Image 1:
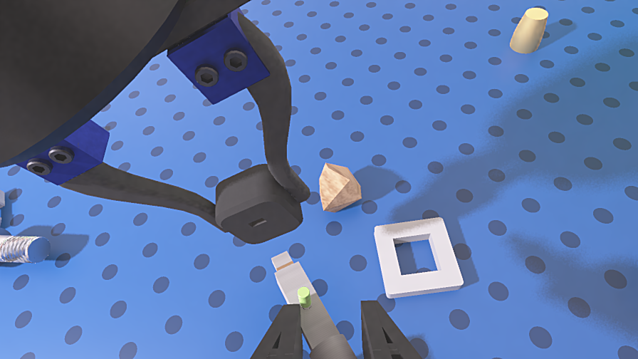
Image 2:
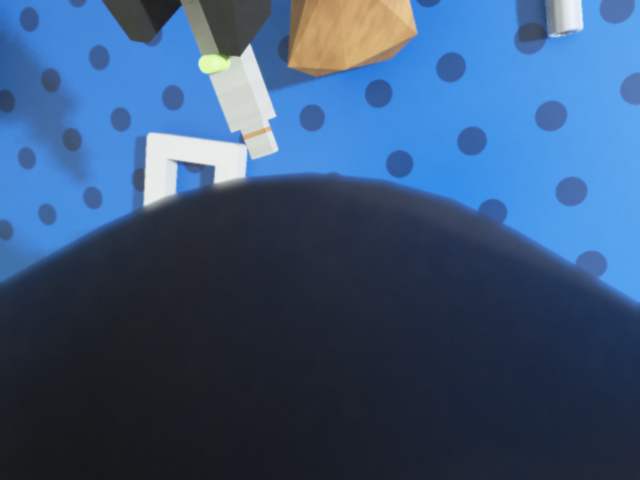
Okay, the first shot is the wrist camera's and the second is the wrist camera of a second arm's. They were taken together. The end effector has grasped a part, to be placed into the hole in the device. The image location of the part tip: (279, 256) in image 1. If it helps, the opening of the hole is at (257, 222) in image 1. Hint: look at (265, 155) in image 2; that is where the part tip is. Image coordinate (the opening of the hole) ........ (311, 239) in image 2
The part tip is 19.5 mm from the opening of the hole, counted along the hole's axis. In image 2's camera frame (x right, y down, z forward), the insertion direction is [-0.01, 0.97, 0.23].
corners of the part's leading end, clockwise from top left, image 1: (271, 258), (286, 250), (287, 255), (272, 262)
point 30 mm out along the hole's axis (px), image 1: (264, 301)
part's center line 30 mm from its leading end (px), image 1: (323, 339)
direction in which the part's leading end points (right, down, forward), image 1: [-0.46, -0.59, 0.66]
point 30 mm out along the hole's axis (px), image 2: (312, 104)
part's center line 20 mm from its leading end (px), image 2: (230, 60)
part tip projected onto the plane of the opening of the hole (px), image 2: (266, 244)
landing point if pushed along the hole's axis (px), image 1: (273, 206)
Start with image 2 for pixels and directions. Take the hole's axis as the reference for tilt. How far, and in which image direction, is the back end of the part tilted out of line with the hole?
20° to the left
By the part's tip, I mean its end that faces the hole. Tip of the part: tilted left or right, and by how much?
Right by 20°
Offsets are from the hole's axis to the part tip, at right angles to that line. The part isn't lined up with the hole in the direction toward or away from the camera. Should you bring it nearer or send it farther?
Farther
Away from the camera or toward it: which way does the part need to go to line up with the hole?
away
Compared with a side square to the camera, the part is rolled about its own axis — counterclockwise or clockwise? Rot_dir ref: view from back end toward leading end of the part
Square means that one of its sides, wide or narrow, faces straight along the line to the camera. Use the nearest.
clockwise
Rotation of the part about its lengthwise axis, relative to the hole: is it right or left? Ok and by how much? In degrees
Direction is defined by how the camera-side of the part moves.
left, 23°
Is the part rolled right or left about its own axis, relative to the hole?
left
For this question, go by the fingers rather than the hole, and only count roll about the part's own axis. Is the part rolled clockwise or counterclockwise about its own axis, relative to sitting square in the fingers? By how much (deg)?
counterclockwise, 1°
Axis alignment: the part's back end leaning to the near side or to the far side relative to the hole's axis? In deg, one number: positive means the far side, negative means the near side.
-1
